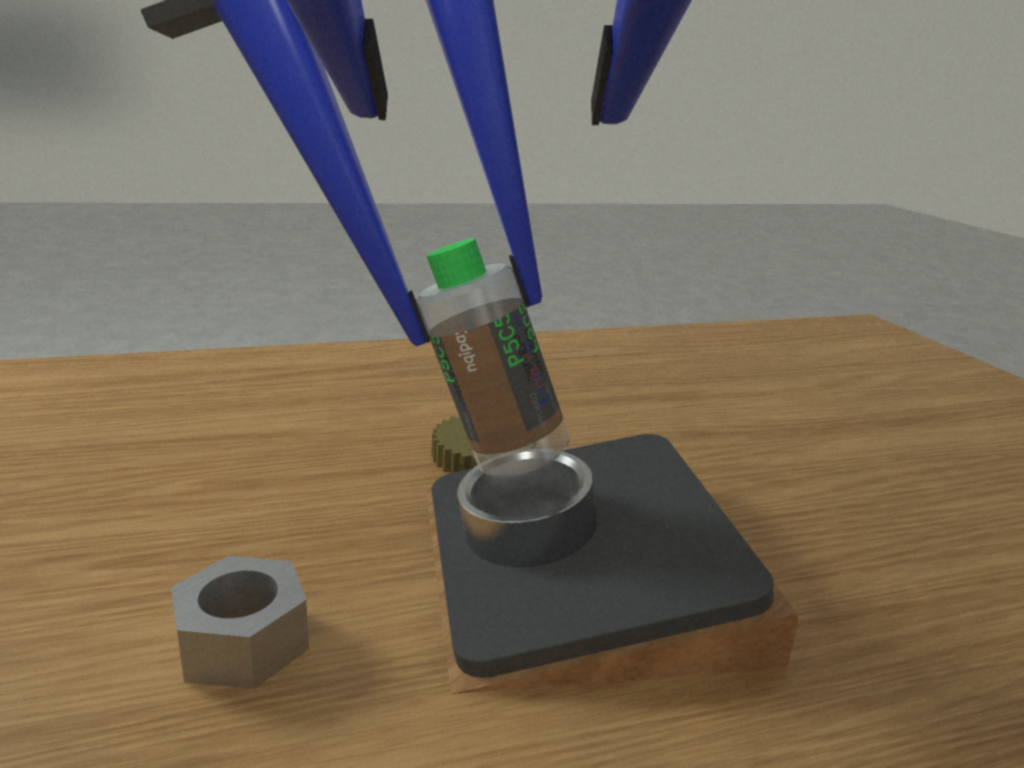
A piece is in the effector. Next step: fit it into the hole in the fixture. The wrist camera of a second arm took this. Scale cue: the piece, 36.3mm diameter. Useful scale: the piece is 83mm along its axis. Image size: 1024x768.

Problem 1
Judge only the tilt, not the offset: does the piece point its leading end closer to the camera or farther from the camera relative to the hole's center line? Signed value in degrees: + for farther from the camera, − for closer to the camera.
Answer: -7
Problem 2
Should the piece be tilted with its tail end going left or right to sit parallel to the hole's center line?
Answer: Right
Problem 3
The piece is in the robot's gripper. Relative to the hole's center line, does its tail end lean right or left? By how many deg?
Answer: Left, 11 degrees
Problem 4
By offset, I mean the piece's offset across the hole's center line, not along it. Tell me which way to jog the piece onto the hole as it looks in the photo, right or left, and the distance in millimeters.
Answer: Left, 2 millimeters
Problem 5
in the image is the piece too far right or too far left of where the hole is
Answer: too far right
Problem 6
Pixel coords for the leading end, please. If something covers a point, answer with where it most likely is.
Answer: (525, 455)
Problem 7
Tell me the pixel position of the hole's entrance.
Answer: (524, 482)
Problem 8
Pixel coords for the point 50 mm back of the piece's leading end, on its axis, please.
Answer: (481, 333)
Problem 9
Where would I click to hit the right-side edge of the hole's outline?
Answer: (578, 474)
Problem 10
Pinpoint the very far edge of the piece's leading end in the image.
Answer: (524, 440)
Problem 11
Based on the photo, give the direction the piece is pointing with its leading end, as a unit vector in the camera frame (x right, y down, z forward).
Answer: [0.32, 0.90, 0.29]
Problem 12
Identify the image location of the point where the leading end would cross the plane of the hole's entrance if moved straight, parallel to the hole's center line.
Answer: (529, 480)
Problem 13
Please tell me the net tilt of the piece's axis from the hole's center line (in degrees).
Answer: 13 degrees
